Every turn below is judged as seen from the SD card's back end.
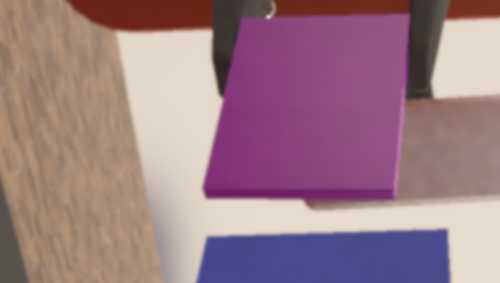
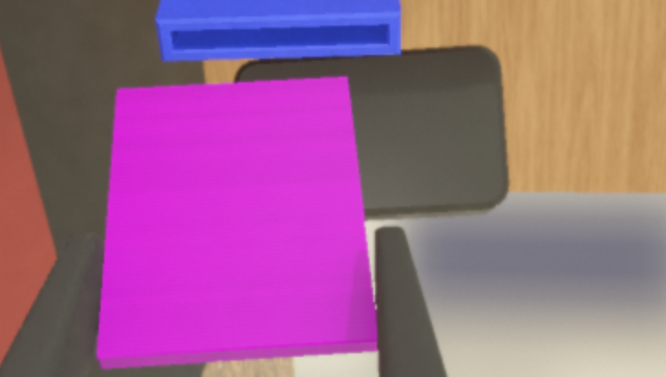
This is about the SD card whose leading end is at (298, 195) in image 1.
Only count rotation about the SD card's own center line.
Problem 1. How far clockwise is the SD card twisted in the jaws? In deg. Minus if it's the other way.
2

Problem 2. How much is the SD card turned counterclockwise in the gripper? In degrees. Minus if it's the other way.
-2
